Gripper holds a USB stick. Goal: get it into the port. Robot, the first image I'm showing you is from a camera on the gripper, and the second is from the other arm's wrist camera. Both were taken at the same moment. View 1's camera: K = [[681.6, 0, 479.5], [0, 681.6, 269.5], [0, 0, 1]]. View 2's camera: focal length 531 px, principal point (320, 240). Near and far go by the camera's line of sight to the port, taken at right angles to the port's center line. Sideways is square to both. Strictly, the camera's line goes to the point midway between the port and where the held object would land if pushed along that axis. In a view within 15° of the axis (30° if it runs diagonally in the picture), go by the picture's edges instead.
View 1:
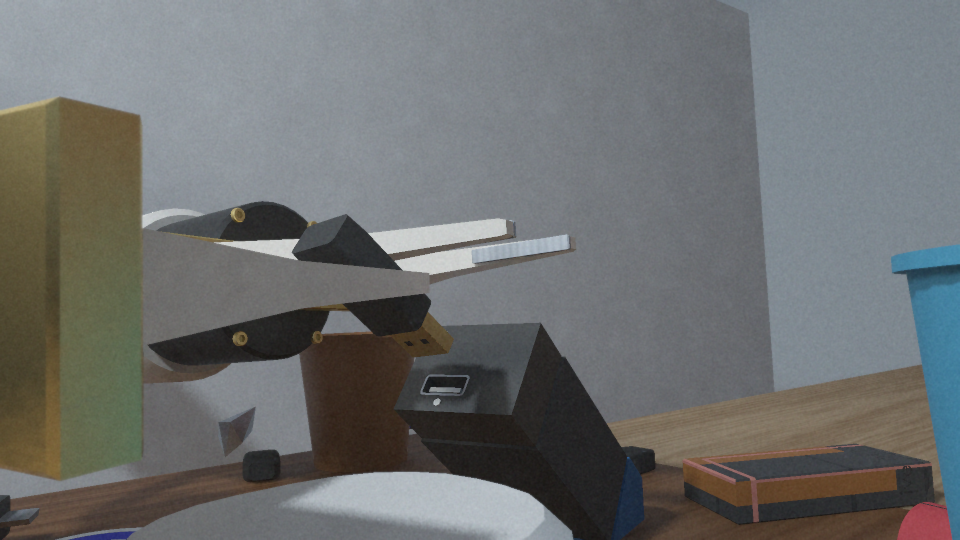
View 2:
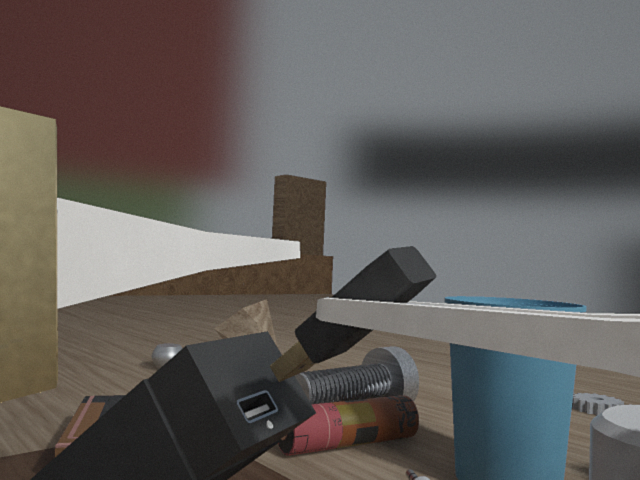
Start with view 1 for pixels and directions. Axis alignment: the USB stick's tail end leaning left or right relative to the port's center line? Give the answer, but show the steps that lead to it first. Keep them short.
Leading end at (433, 348)
30 mm back along its center line: (355, 270)
If it were straight, that would be at (368, 269)
The difference has a component of 11.0 px left
At about 4.52 px/mm, that's 11.0 / 4.52 = 2.4 mm
Its tail end leans asin(2.4 / 30) = 5° that way, so its leading end points right
Answer: left
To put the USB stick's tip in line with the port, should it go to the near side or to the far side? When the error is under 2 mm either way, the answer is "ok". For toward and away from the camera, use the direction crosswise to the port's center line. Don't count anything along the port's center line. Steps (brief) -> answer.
View 1: leading end at (433, 348), port at (444, 385)
View 2: leading end at (288, 368), port at (257, 406)
Let g be the gap along the axis, d the offset away from view 1's camera, and s the offset to the right in view 1
s ≈ 3.7 mm
In view 1 it looks 8.5 mm out along the axis: 0.72 g + 0.69 d - 0.01 s = 8.5
In view 2 it looks 11.0 mm out along the axis: 0.82 g - 0.39 d + 0.42 s = 11.0
Solving: g = 11.6 mm, d = 0.2 mm
Answer: ok
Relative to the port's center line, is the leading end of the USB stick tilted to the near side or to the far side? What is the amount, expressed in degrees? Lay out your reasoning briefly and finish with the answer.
If it were straight, the USB stick would be seen about 49° from end-on
It's seen about 56° from end-on
Its tail end leans 56 - 49 = 7° to the far side, so its leading end points to the near side
Answer: near side, 7 degrees
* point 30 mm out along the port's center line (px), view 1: (383, 312)
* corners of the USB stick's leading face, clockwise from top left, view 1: (419, 343), (454, 338), (448, 353), (413, 358)
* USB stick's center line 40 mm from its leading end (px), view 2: (405, 270)
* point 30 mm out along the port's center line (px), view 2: (346, 337)
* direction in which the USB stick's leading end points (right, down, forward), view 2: [-0.64, 0.62, 0.45]
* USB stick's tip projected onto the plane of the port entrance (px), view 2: (256, 393)
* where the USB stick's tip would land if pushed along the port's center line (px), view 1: (455, 375)
